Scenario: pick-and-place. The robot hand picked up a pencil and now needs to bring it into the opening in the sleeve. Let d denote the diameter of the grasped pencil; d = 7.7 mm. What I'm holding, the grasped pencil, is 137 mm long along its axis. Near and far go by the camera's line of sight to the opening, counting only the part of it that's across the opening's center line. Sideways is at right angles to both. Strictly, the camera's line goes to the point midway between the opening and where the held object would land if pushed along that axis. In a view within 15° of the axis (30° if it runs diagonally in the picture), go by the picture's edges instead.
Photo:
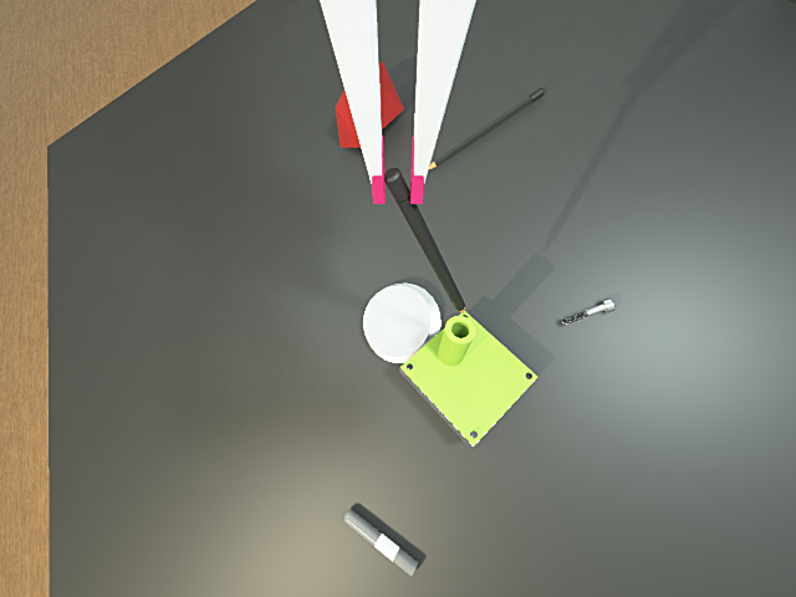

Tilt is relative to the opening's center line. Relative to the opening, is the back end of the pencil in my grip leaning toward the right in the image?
No

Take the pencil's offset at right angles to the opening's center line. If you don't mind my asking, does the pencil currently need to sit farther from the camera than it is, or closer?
closer

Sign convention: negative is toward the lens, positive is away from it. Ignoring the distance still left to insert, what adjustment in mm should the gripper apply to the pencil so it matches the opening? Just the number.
-11.8
